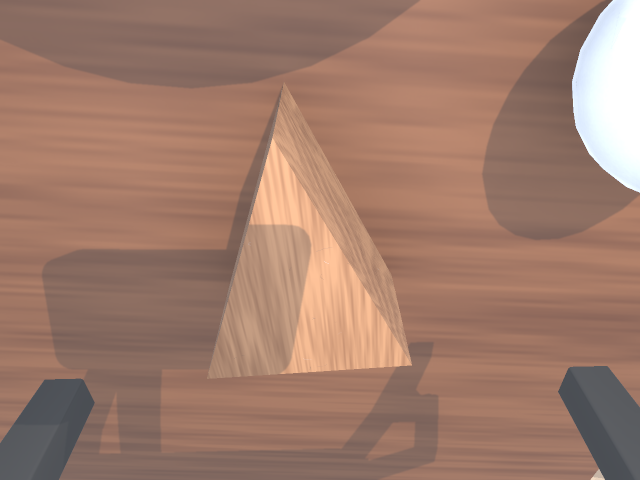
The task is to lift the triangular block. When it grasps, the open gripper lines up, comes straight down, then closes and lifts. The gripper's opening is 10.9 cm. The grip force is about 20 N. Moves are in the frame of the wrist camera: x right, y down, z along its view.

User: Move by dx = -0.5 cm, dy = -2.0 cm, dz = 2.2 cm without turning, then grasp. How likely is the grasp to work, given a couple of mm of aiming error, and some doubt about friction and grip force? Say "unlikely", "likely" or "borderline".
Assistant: likely
